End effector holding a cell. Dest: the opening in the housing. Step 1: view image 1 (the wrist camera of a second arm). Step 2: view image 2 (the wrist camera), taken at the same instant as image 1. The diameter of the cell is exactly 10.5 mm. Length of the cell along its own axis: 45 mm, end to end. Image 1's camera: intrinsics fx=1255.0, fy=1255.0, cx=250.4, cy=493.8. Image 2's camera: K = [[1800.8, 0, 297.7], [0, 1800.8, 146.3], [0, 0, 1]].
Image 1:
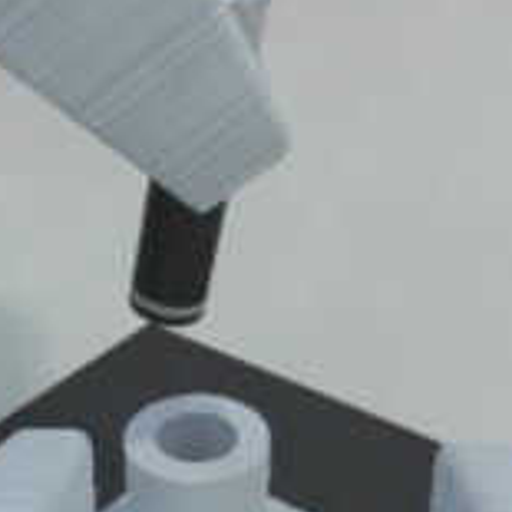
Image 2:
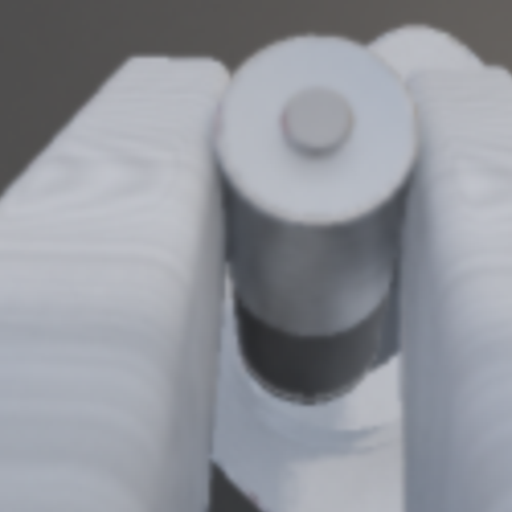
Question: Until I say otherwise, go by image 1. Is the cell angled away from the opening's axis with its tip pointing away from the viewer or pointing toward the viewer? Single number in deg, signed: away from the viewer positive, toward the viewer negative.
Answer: 0
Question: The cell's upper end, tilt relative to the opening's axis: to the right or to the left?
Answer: right
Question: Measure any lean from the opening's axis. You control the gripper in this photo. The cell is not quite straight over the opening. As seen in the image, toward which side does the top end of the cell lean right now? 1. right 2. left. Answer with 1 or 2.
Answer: 1
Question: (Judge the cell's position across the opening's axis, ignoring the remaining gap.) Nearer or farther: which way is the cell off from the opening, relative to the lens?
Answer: Farther
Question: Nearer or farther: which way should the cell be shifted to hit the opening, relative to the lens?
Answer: Nearer
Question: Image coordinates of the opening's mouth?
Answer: (196, 436)
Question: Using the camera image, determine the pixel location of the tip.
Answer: (165, 308)
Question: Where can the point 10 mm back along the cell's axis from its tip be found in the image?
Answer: (178, 243)
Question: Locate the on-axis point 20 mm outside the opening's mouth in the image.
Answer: (193, 318)
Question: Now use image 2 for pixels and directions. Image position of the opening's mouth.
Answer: (345, 304)
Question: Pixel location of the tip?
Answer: (308, 335)
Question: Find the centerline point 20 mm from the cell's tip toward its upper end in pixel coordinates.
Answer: (311, 259)
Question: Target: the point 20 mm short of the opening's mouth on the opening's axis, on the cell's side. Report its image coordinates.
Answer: (349, 288)
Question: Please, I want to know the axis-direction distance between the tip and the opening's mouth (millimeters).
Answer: 20
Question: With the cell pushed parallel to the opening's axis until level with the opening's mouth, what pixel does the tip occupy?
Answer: (309, 345)
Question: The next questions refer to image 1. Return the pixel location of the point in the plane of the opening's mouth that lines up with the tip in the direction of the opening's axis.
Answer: (170, 426)
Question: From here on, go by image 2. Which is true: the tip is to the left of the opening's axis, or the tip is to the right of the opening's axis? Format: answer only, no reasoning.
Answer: left
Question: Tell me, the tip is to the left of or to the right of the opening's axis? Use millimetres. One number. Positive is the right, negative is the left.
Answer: -3
